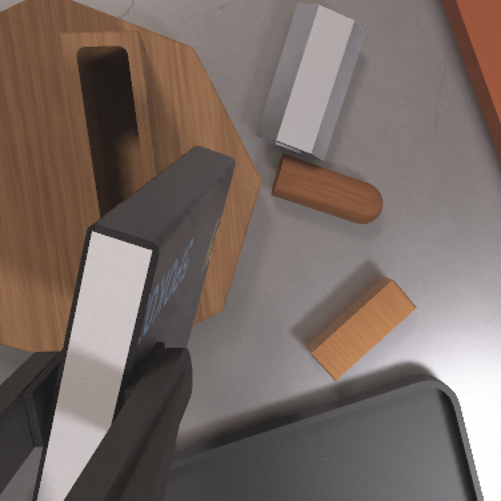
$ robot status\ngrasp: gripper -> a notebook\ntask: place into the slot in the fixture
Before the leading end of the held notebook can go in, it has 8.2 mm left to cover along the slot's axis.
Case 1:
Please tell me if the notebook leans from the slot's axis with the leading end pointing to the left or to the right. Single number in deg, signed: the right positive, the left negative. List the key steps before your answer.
Leading end at (184, 273)
50 mm back along its center line: (138, 340)
If it were straight, that would be at (181, 296)
The difference has a component of 46.4 px to the left
At about 5.03 px/mm, that's 46.4 / 5.03 = 9.2 mm
Its back end leans asin(9.2 / 50) = 11° that way, so its leading end points to the right
Answer: 11
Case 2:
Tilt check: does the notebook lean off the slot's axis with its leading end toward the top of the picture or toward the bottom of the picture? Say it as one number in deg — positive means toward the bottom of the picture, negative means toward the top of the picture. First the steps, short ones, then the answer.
Leading end at (184, 273)
50 mm back along its center line: (138, 340)
If it were straight, that would be at (181, 296)
The difference has a component of 43.5 px toward the bottom of the picture
At about 4.86 px/mm, that's 43.5 / 4.86 = 9.0 mm
Its back end leans asin(9.0 / 50) = 10° that way, so its leading end points toward the top of the picture
Answer: -10
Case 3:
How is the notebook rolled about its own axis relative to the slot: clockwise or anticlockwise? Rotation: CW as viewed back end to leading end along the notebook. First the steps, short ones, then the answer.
Across its leading end, its midline runs from (166, 268) to (201, 279)
Matched to the slot, that would run from (166, 274) to (201, 273)
So it's rolled about 22° clockwise
Answer: clockwise
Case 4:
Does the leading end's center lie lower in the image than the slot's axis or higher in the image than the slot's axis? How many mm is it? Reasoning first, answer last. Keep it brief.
Leading end at (184, 273), slot at (120, 184)
Gap along the axis ≈ 8.2 mm
Pushed straight in, it lands at (184, 271)
Its miss has a component of 86.9 px toward the bottom of the picture
Scale that way ≈ 3.86 px/mm
Offset = 86.9 / 3.86 = 22.5 mm
Answer: 22.5 mm lower
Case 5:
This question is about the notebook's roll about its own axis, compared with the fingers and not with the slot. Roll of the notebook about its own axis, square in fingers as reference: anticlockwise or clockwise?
clockwise
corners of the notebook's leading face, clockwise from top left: (196, 146), (233, 158), (173, 386), (140, 377)
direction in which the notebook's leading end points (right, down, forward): [-0.02, -0.42, 0.91]
